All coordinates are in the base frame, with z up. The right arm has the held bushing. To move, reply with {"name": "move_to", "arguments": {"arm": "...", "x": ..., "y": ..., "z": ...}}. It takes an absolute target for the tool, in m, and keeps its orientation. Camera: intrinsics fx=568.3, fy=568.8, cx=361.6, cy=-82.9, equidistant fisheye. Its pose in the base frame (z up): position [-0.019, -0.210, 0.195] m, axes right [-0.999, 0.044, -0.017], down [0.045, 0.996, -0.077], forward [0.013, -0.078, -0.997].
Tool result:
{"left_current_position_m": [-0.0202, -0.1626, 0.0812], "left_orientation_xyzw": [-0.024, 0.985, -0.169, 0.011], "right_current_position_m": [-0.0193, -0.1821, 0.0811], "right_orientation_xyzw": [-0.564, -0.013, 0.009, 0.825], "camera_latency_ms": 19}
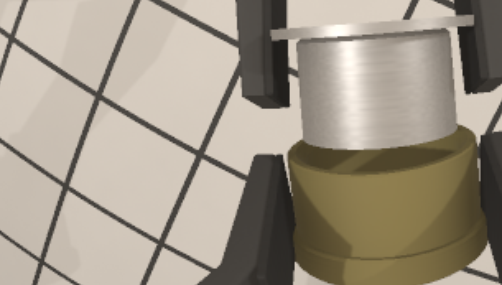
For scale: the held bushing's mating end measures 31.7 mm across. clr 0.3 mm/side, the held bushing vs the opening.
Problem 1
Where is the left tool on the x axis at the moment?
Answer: -0.0202 m
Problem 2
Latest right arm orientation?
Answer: [-0.564, -0.013, 0.009, 0.825]
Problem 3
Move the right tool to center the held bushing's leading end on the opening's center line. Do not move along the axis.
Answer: {"name": "move_to", "arguments": {"arm": "right", "x": -0.0193, "y": -0.1820, "z": 0.0785}}
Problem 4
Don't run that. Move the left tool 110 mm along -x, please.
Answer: {"name": "move_to", "arguments": {"arm": "left", "x": -0.1302, "y": -0.1626, "z": 0.0812}}
